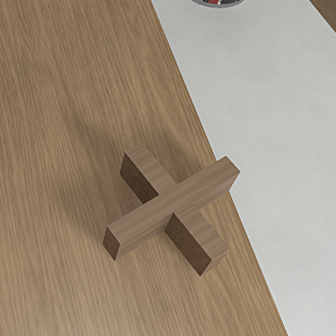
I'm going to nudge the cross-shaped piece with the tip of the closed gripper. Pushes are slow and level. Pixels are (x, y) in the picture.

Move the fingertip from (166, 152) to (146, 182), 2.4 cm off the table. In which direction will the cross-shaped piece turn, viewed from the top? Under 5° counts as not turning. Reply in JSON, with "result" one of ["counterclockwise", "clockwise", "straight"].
{"result": "counterclockwise"}
